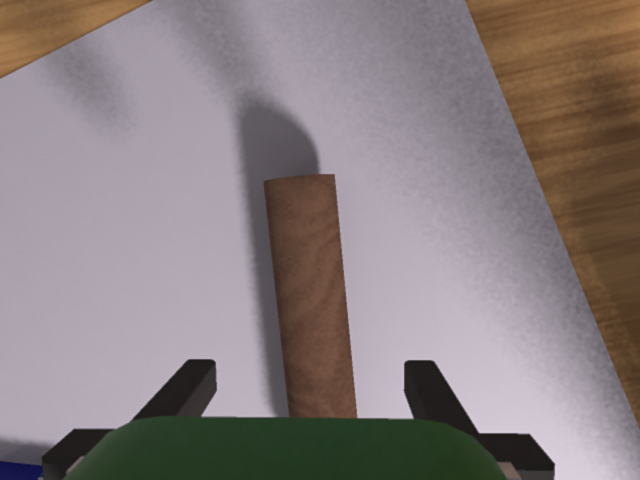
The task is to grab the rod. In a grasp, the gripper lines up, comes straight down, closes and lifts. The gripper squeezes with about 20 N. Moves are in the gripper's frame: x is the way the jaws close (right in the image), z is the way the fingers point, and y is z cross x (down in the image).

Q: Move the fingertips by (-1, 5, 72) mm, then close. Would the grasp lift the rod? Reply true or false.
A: false
